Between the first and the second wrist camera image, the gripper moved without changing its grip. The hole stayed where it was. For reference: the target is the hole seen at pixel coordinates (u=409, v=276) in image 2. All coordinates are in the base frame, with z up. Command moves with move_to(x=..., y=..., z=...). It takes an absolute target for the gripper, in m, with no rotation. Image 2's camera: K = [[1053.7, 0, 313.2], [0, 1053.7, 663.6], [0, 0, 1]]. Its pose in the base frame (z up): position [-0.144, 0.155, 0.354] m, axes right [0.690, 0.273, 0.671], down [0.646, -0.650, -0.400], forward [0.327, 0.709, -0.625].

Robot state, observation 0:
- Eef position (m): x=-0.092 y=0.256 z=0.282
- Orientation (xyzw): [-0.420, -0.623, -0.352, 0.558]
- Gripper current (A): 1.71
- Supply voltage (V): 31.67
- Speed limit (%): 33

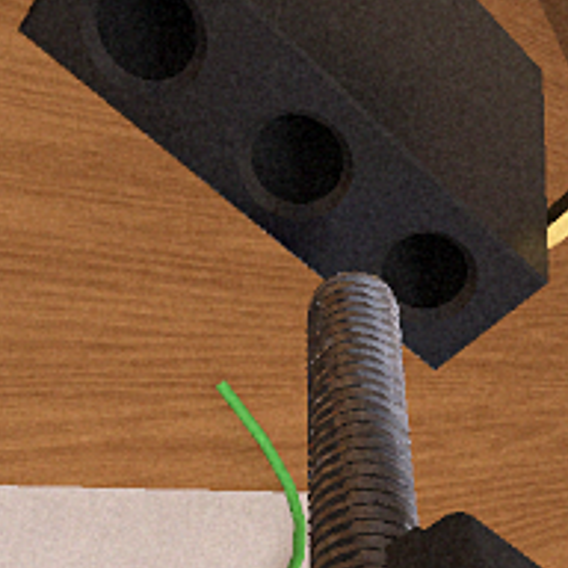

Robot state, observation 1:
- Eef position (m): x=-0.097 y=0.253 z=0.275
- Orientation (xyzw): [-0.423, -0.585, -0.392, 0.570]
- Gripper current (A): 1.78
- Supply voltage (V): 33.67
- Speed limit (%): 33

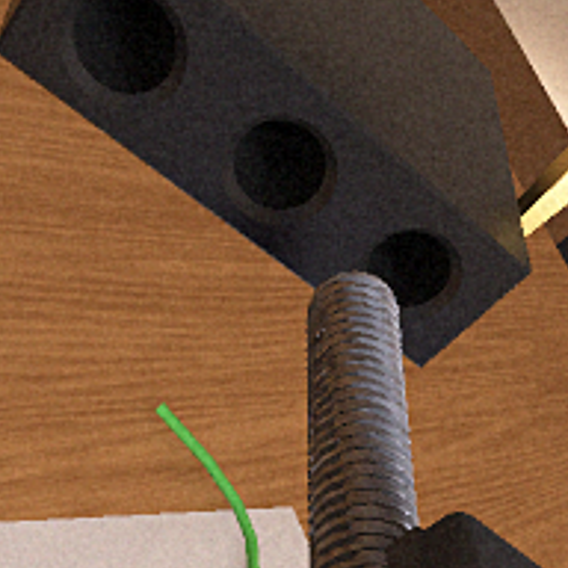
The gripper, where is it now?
x=-0.097 y=0.253 z=0.275
